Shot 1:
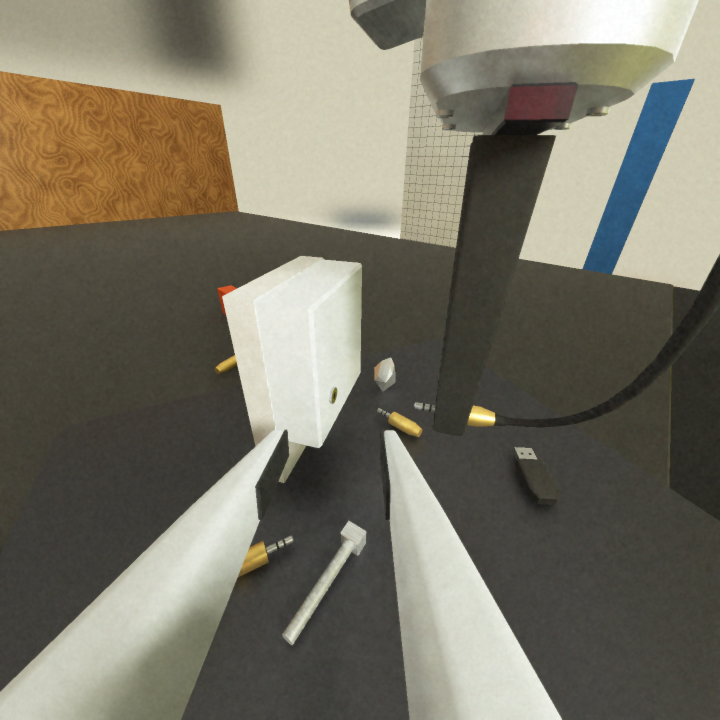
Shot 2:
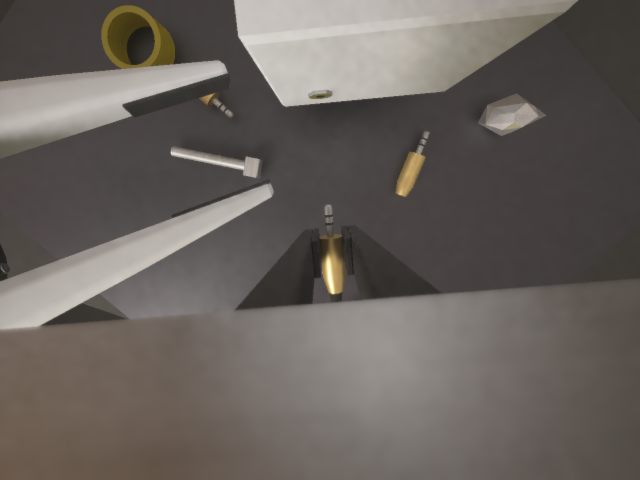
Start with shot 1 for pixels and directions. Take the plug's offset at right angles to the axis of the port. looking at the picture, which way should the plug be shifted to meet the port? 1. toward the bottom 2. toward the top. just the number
1

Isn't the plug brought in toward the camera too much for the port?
Yes

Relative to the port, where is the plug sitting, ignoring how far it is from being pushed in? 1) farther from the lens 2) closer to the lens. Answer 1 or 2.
2

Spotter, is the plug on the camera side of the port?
Yes
